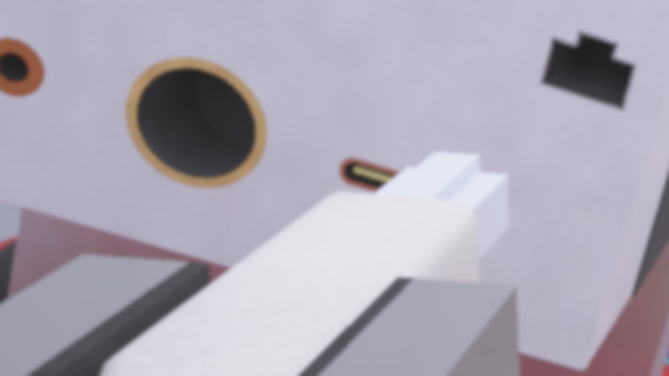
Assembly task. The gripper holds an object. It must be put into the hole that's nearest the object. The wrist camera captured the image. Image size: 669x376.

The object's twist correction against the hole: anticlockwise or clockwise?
The twist correction is clockwise.
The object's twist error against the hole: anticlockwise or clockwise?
The twist error is anticlockwise.
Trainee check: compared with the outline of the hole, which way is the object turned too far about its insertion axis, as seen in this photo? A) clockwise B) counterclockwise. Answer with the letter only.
B
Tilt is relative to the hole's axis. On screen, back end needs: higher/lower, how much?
Higher, 2°
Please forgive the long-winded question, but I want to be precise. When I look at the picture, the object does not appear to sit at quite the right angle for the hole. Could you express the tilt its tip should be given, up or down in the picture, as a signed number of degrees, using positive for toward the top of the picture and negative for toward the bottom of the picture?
-2°
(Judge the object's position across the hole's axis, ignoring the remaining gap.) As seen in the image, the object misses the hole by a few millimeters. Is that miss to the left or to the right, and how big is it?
To the left, 5.7 mm
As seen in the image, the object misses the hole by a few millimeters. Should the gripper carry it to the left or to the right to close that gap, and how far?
To the right, 5.7 mm
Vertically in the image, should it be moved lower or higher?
Higher
